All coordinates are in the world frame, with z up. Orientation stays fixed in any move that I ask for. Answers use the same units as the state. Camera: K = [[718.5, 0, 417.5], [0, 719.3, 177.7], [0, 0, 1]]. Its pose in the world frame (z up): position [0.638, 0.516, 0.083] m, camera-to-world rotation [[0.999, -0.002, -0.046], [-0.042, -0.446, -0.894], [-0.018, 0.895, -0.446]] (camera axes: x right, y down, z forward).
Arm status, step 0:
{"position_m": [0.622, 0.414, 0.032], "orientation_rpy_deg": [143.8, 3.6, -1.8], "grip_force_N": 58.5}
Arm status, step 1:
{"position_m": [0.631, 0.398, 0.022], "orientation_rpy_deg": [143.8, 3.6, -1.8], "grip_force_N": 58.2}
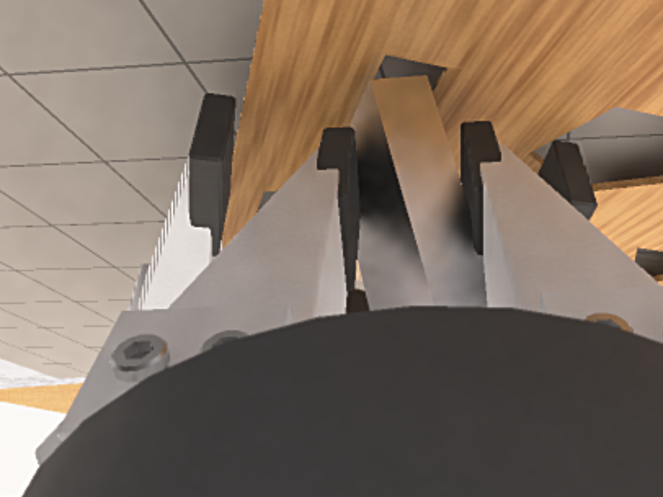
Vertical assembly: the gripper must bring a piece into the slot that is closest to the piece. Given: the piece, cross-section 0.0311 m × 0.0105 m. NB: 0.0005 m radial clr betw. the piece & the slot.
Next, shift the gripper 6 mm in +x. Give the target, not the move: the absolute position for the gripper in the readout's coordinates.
[0.637, 0.398, 0.022]
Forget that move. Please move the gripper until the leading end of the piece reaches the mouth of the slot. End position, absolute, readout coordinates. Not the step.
[0.634, 0.396, 0.019]
